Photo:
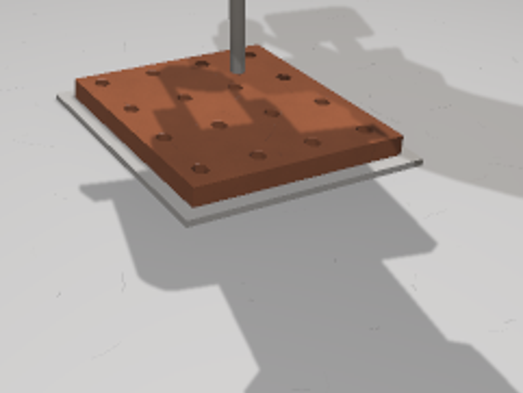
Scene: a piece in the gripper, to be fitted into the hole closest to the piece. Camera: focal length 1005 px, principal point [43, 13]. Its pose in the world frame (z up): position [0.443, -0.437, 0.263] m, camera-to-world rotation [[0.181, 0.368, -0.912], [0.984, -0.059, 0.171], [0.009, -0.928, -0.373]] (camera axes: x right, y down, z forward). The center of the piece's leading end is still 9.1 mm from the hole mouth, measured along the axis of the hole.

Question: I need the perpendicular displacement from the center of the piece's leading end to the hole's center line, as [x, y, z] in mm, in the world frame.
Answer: [-0.2, -0.7, 0.0]
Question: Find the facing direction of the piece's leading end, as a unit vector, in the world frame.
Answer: [0.08, 0.06, -0.99]
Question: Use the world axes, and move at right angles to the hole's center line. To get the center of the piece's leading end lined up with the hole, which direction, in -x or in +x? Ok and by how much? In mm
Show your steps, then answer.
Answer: Move right ≈ -0.7 mm, along [0.39, 0.92, 0.00]
Move away from the camera ≈ -0.1 mm, along [-0.92, 0.39, 0.00]
x: -0.7 × 0.39 + -0.1 × -0.92 = -0.2 mm
=> 0.2 mm -x
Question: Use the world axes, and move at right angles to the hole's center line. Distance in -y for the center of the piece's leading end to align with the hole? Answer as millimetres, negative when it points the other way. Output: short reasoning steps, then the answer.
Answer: Move right ≈ -0.7 mm, along [0.39, 0.92, 0.00]
Move away from the camera ≈ -0.1 mm, along [-0.92, 0.39, 0.00]
y: -0.7 × 0.92 + -0.1 × 0.39 = -0.7 mm
=> 0.7
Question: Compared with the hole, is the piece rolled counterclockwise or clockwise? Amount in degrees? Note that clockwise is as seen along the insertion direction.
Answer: Hard to tell from this view: somewhere between 22° clockwise and 43° counterclockwise. I'd look again from closer, or from another side.
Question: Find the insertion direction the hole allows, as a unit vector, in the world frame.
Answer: [0.00, 0.00, -1.00]
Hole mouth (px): [235, 87]
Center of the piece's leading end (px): [237, 72]
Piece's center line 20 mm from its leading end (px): [237, 38]
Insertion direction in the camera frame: [-0.01, 0.93, 0.37]
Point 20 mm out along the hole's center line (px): [238, 54]
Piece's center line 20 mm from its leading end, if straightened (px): [240, 39]
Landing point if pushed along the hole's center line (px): [236, 87]
